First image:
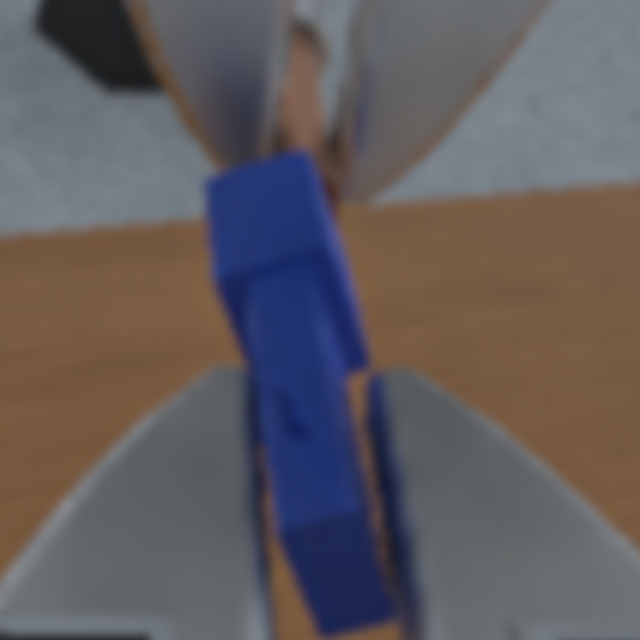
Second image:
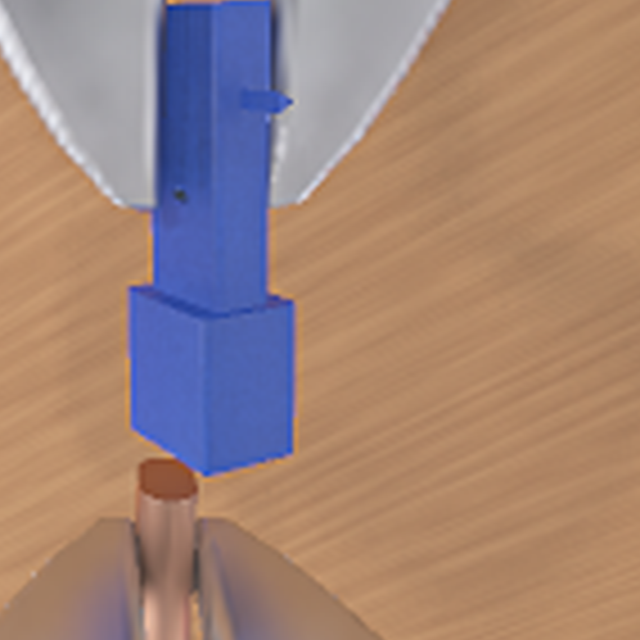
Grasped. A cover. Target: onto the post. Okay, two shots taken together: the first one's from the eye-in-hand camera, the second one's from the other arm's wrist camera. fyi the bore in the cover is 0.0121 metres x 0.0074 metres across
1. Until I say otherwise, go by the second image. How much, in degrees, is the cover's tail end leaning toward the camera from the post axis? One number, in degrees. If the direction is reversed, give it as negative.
-2
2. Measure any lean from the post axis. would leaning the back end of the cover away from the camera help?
no
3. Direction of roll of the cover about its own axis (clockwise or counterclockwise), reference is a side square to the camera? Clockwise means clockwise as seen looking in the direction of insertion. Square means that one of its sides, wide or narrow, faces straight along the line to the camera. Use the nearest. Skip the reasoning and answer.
counterclockwise
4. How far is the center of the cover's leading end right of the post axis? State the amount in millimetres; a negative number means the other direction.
4.8
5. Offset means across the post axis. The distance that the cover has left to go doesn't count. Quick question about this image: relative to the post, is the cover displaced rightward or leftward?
It's displaced rightward.
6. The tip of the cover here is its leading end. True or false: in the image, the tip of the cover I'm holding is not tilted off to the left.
True
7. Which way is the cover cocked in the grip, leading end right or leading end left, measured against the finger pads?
right
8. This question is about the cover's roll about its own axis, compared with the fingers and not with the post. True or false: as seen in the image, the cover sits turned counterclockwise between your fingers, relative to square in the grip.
True
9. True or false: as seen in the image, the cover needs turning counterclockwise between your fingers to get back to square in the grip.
False
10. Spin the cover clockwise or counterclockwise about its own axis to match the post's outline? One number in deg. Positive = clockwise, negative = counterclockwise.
25
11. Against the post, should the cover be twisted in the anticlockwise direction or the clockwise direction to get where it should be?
clockwise
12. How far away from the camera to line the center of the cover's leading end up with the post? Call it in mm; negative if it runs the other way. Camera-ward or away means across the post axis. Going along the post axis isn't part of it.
2.2
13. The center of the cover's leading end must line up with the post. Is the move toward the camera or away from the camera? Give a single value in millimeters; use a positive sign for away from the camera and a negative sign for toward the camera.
2.2
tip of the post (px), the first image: (307, 216)
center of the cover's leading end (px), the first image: (275, 221)
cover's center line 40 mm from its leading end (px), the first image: (324, 500)
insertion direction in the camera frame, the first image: [0.00, -0.46, 0.89]
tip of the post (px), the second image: (166, 478)
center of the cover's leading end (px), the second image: (209, 441)
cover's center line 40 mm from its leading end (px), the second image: (206, 84)
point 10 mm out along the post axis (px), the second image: (169, 400)
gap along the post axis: 6.1 mm
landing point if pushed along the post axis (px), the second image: (207, 489)
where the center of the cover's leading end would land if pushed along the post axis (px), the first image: (272, 191)
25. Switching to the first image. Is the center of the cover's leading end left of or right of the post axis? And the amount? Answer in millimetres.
left, 3.6 mm
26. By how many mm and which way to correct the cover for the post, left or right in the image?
3.6 mm right
